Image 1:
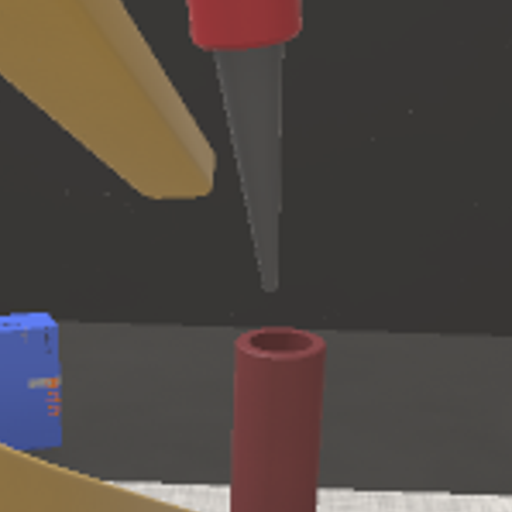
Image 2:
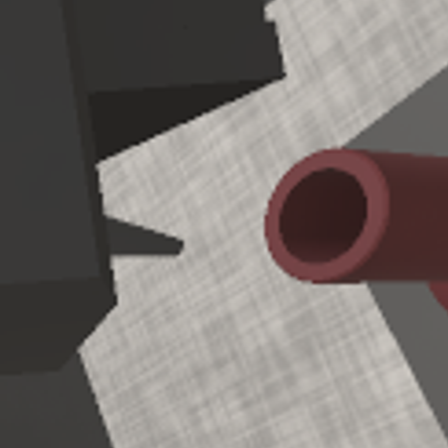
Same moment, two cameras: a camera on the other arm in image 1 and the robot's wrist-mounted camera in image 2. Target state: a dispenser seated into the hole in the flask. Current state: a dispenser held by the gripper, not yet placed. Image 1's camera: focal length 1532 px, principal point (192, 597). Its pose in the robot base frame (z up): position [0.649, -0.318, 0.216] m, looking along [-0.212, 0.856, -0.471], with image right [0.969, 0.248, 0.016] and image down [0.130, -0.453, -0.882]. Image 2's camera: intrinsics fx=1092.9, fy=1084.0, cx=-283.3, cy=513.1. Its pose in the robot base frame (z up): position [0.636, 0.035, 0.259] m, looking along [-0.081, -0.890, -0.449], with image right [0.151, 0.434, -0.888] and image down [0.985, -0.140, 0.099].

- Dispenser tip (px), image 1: (270, 290)
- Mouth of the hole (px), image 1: (281, 341)
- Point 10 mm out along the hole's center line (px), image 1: (283, 288)
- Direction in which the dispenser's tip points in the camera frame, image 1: [0.11, 0.87, 0.48]
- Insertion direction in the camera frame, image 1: [-0.02, 0.88, 0.47]
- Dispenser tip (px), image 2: (176, 247)
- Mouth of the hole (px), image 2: (321, 216)
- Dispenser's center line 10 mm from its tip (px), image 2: (117, 238)
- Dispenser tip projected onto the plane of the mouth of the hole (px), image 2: (243, 248)
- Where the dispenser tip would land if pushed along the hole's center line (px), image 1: (267, 361)

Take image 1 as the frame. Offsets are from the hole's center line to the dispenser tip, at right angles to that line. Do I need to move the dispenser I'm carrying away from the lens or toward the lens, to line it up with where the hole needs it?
I need to move it away from the lens.

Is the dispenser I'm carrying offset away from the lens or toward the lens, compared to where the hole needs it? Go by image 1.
It's offset toward the lens.

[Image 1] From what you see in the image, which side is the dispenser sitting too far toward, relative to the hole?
The left

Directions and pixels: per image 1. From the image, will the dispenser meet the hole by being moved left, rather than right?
No

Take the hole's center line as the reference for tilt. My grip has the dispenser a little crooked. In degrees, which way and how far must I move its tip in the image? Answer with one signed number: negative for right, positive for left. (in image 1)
7°

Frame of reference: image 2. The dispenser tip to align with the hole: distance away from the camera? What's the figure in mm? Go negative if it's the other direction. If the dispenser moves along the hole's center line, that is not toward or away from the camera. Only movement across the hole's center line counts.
-10.7
